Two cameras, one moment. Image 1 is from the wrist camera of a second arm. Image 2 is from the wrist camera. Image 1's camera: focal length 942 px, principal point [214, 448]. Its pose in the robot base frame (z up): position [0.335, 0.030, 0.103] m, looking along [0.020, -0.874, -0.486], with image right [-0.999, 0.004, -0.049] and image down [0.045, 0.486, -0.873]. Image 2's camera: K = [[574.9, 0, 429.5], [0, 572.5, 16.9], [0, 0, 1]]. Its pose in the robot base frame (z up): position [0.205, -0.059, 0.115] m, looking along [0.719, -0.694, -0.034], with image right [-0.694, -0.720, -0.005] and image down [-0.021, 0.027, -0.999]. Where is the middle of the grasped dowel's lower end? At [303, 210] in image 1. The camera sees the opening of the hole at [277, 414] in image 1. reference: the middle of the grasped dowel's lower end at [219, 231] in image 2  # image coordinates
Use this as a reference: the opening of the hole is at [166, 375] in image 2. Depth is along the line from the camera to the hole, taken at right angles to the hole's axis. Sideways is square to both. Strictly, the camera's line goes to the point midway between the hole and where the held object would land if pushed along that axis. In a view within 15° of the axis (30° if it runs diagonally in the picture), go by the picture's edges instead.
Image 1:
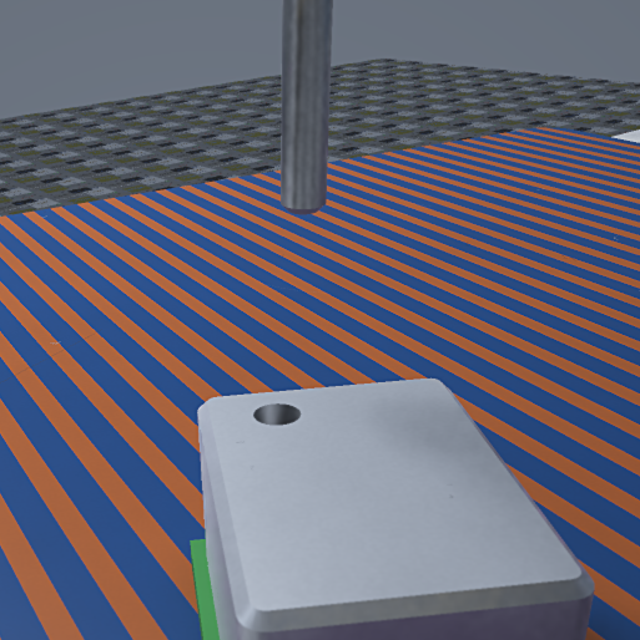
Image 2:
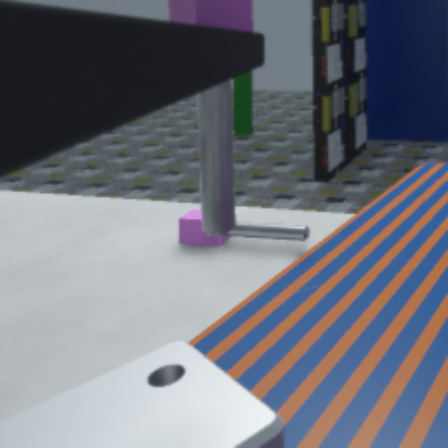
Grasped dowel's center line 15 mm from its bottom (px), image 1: [305, 105]
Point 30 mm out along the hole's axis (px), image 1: [273, 223]
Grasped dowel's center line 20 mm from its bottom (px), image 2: [215, 139]
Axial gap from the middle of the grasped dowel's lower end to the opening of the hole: 29.1 mm
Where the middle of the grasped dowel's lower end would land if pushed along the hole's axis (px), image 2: [221, 365]
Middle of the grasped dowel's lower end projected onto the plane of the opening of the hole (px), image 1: [303, 386]
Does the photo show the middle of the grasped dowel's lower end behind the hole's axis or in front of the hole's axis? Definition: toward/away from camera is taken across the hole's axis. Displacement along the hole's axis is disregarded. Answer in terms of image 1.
Behind
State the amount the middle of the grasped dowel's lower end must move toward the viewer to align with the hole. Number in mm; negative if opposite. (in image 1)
9.9
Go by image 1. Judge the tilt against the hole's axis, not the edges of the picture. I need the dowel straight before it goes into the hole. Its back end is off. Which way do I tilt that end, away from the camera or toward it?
Away from the camera.
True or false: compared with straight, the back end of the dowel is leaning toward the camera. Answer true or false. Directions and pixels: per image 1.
true
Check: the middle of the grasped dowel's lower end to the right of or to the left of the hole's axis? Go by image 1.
Right
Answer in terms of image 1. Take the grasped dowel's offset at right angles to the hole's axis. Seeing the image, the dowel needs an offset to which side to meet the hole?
The left
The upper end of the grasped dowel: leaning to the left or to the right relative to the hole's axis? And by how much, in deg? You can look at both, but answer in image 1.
1° right
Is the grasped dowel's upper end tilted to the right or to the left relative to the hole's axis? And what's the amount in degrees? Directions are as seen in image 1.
1° right
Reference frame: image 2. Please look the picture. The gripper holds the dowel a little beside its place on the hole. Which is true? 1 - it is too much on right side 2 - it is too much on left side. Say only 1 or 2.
1
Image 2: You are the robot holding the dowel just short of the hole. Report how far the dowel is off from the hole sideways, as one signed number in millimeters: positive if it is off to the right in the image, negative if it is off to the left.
+10.8 mm
